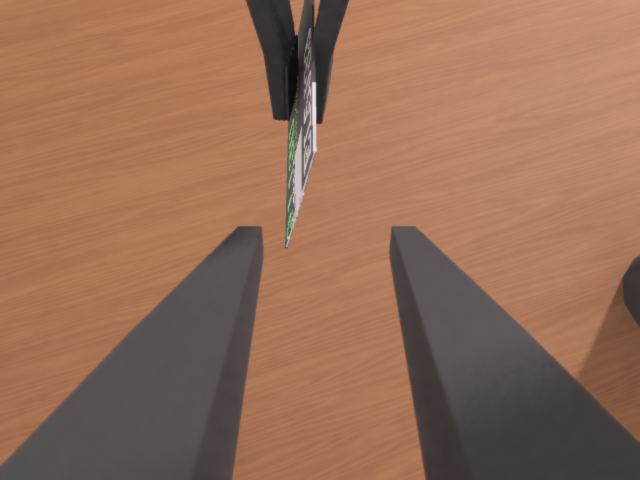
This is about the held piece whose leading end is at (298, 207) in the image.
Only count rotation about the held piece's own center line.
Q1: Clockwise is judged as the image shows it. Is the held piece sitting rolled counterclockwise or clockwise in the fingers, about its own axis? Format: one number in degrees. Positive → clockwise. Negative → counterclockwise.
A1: 11
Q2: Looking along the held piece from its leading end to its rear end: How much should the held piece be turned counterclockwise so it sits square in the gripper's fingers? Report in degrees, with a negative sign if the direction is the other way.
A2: 11
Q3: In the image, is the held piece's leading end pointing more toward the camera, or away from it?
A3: toward
